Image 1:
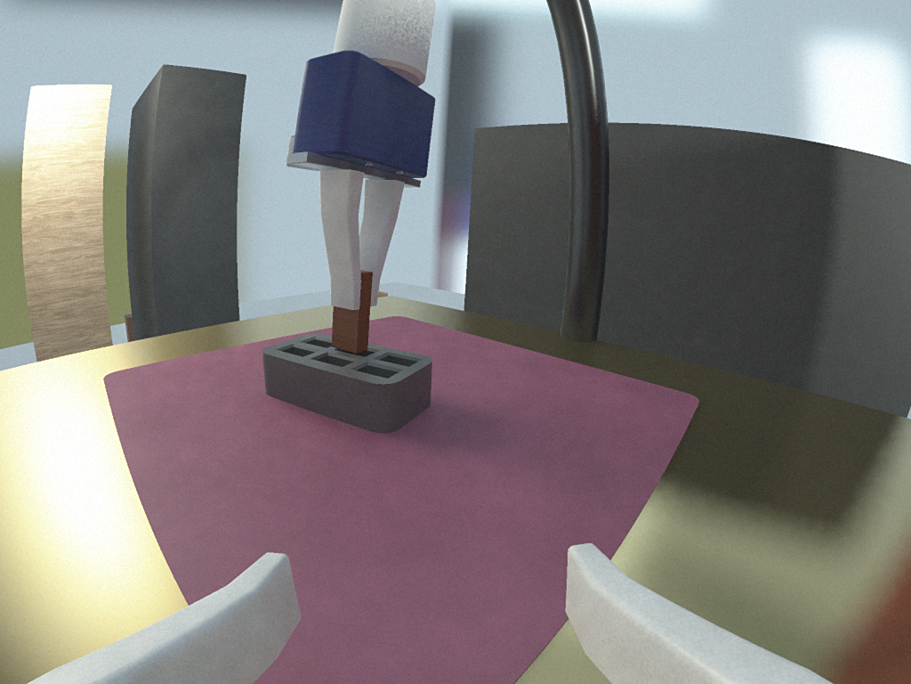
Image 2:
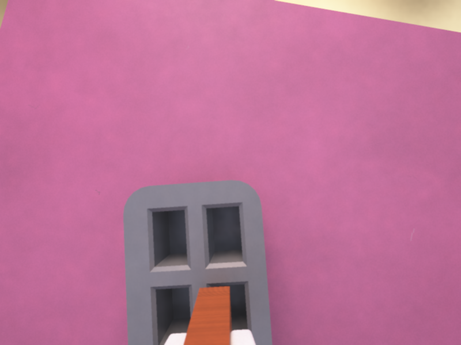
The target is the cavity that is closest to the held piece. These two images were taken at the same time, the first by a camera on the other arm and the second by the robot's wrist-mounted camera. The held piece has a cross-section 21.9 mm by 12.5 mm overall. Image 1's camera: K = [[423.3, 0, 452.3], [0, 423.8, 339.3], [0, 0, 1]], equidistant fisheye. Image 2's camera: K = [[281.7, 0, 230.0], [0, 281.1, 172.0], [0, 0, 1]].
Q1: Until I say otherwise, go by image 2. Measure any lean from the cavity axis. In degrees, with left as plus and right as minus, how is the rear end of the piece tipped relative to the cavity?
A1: -3°
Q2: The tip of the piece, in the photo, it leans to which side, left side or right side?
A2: left
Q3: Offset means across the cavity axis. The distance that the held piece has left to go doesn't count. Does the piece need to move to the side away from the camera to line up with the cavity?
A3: Yes
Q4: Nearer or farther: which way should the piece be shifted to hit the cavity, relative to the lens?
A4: Farther
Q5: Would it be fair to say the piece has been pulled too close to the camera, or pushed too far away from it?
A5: pulled
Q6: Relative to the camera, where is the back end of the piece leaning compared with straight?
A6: Away from the camera
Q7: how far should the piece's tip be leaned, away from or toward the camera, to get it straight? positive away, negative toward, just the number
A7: +2°
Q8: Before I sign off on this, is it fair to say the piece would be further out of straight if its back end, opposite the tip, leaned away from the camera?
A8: Yes
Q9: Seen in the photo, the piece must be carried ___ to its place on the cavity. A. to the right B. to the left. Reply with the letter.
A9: A
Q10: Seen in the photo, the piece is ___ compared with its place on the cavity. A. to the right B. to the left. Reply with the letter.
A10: B
